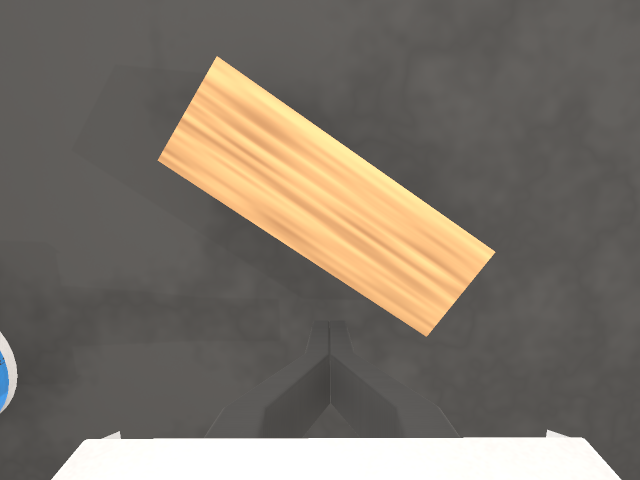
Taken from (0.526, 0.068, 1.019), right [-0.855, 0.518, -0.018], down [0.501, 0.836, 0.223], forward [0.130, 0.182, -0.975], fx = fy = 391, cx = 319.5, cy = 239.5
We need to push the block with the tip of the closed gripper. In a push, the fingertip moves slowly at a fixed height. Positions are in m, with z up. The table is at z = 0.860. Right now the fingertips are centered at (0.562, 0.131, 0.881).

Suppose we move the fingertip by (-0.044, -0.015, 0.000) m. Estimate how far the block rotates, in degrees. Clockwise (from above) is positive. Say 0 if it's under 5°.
-26
